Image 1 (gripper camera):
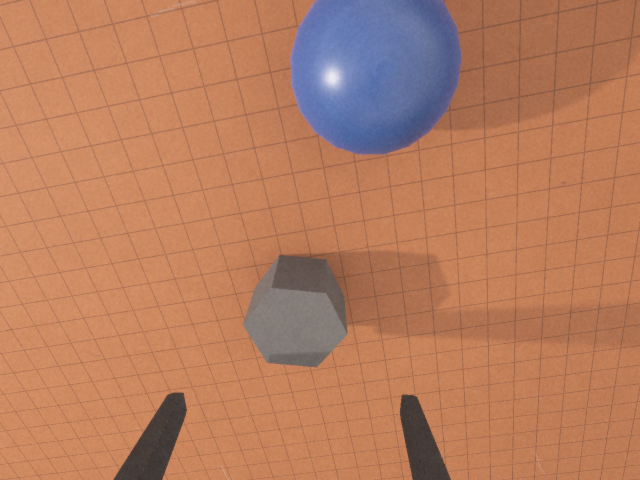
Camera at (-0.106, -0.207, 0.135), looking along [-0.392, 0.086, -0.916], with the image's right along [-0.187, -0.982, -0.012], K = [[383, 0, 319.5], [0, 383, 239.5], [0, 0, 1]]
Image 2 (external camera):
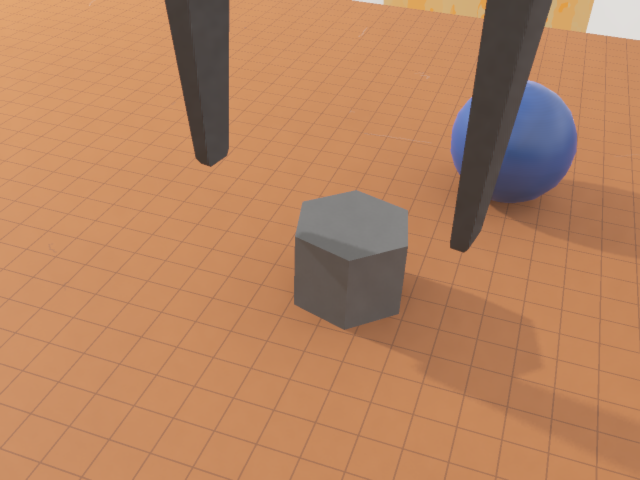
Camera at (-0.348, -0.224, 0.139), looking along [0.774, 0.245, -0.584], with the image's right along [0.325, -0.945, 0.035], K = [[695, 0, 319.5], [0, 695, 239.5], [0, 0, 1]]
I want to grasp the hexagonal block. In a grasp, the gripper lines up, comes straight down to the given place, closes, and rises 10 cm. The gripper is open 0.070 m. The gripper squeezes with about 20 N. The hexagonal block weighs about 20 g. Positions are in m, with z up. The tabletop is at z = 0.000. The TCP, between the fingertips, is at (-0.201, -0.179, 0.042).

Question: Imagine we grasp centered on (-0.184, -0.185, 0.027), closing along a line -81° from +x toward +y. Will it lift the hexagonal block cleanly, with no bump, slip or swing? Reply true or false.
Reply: false
